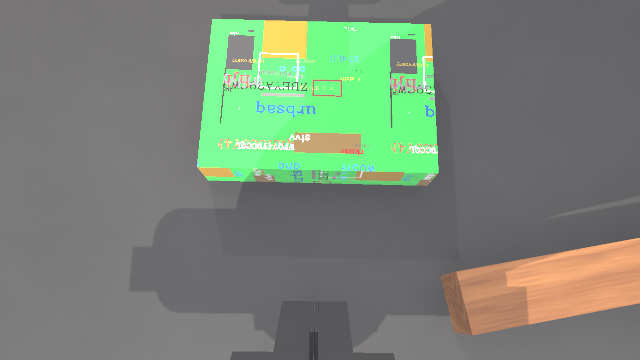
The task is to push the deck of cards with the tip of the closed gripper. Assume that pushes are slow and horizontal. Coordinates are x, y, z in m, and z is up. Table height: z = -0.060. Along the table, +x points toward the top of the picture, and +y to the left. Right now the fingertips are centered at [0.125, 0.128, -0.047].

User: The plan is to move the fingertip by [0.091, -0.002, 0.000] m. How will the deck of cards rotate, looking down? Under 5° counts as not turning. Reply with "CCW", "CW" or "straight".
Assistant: straight

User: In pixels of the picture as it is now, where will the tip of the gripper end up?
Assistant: [319, 98]

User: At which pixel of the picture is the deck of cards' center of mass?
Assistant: [319, 102]

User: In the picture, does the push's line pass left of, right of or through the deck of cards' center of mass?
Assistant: Through it

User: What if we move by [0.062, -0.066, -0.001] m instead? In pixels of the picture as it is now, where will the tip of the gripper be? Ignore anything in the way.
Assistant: [476, 165]

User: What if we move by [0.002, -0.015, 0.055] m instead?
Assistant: [374, 326]

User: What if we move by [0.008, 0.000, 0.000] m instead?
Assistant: [314, 302]
